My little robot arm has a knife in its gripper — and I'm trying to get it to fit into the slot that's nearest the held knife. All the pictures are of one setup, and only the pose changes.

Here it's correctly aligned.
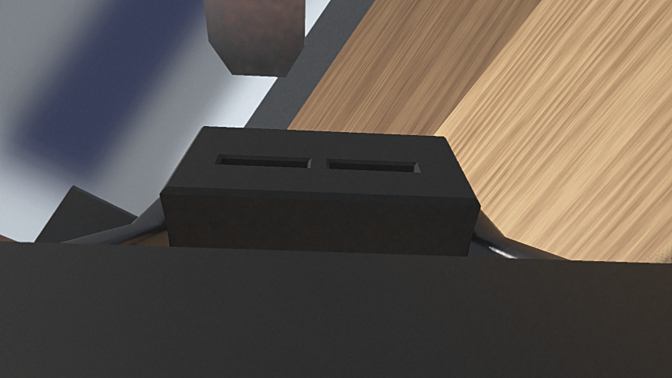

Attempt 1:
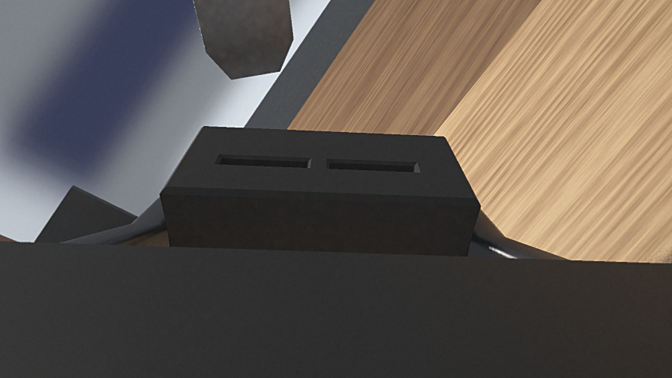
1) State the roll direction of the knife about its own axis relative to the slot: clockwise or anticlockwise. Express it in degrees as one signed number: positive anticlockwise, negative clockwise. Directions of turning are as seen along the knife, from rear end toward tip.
19

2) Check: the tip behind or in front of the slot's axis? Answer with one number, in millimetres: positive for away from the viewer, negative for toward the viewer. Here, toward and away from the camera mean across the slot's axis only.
8.0
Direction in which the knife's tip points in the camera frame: [0.07, 0.83, 0.55]
